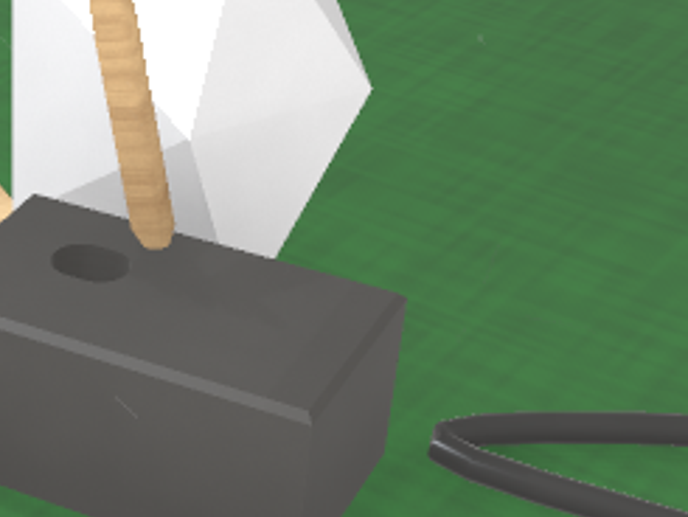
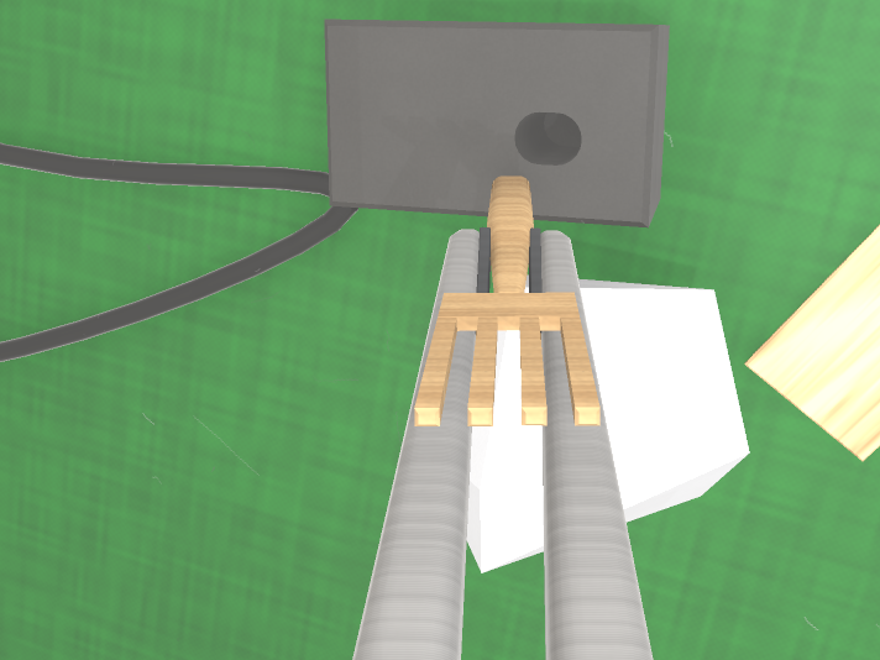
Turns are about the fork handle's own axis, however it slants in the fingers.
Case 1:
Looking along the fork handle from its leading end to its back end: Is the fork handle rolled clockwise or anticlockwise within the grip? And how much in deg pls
clockwise, 1 degree

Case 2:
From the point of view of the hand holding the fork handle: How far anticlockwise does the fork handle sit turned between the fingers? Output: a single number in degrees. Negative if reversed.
+1
